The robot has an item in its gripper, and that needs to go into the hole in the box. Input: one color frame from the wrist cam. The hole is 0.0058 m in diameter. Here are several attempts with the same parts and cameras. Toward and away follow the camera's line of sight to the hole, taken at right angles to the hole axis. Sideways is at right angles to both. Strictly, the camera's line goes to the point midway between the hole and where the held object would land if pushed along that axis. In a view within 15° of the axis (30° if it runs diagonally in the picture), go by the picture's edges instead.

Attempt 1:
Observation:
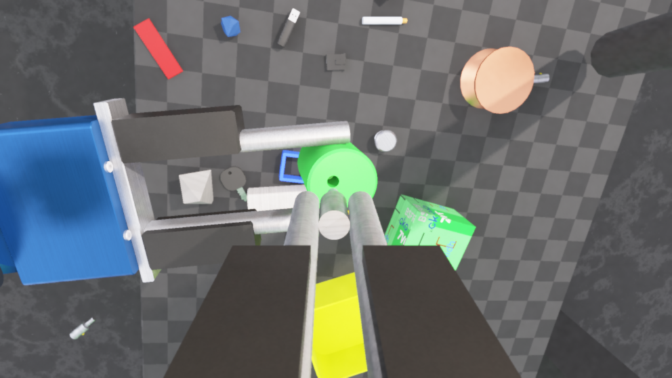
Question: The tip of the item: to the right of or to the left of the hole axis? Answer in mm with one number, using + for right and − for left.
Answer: -3
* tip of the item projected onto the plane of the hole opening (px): (328, 185)

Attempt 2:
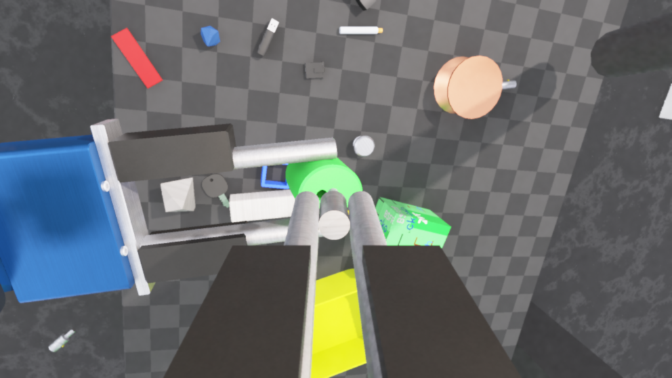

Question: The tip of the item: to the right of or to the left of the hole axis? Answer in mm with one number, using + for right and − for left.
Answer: 0
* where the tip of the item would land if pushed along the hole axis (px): (321, 178)

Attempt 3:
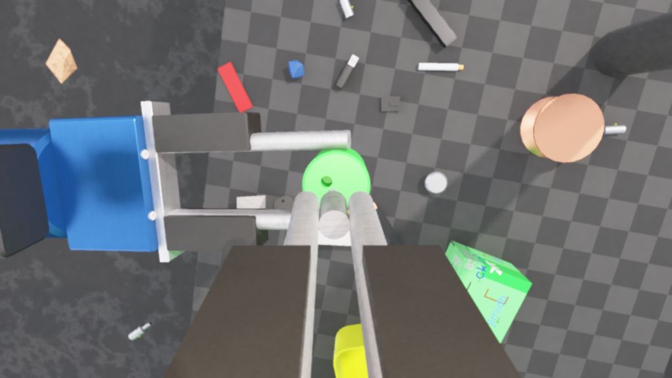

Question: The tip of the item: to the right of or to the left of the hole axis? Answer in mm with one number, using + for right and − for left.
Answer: 4
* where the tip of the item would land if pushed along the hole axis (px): (334, 184)

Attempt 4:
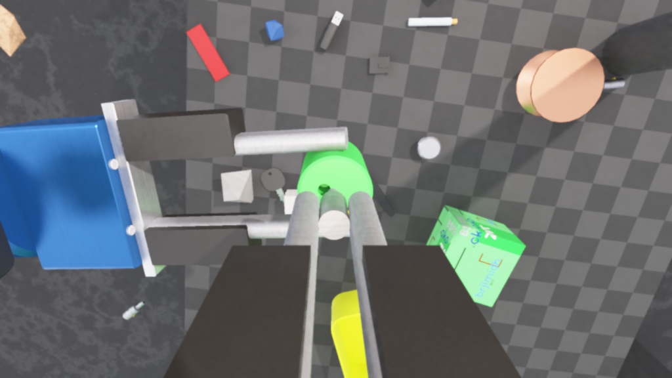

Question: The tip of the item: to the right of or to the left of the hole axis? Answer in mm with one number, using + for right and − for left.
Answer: 4
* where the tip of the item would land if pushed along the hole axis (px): (332, 191)

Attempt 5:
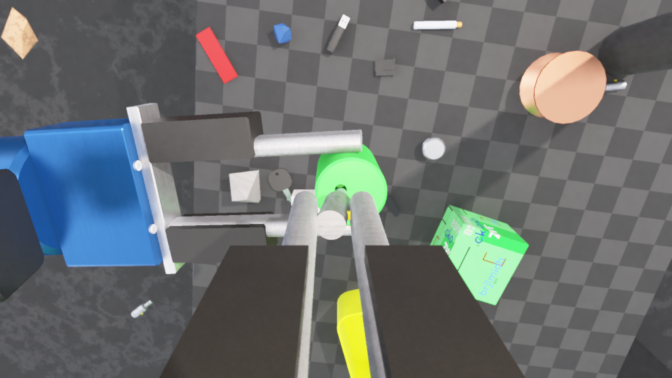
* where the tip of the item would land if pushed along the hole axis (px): (340, 186)

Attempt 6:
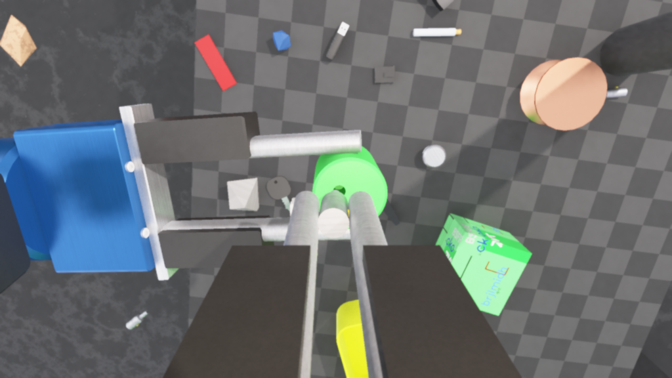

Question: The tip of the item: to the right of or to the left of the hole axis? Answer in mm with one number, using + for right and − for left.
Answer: -2
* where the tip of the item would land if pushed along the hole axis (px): (334, 193)

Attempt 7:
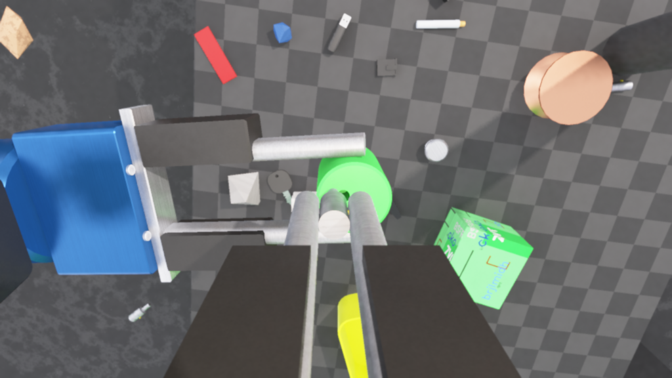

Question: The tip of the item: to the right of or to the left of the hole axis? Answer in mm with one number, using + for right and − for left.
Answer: -4
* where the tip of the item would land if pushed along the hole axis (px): (332, 192)

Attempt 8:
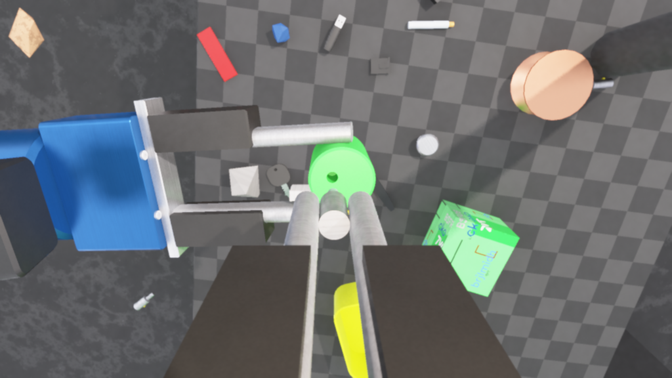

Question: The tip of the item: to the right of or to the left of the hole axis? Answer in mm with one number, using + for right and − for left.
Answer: 0
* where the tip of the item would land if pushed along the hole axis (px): (332, 177)
